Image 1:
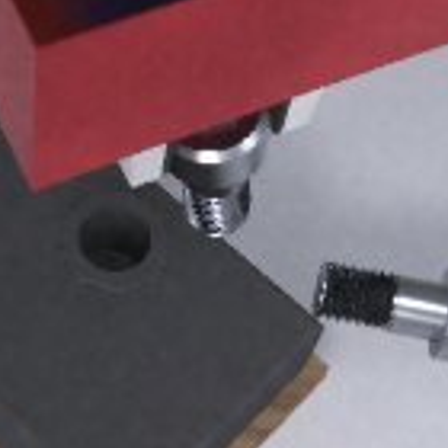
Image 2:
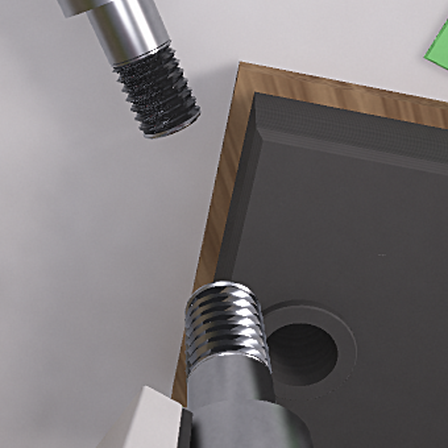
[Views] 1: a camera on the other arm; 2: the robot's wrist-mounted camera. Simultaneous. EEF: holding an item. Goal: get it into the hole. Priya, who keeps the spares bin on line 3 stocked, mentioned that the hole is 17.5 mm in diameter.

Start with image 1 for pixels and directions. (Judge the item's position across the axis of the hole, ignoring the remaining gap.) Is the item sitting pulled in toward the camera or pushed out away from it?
Pushed out away from the camera, 9.9 mm.
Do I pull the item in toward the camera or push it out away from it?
Pull it in toward the camera, 9.9 mm.
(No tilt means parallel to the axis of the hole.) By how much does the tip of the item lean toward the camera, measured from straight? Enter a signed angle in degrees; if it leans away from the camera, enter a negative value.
-3.0°
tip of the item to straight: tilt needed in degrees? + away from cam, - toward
-3.0°
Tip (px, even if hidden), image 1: [217, 208]
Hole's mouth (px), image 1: [114, 238]
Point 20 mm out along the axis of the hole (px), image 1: [120, 199]
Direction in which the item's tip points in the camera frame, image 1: [0.13, 0.38, 0.91]
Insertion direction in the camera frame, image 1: [-0.03, 0.40, 0.91]
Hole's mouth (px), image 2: [299, 355]
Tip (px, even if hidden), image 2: [222, 308]
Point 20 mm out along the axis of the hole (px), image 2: [307, 422]
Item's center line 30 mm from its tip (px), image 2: [234, 434]
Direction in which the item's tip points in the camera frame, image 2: [-0.07, -0.45, 0.89]
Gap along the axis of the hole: 7.3 mm
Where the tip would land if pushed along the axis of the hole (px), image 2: [223, 288]
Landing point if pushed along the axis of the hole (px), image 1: [213, 222]
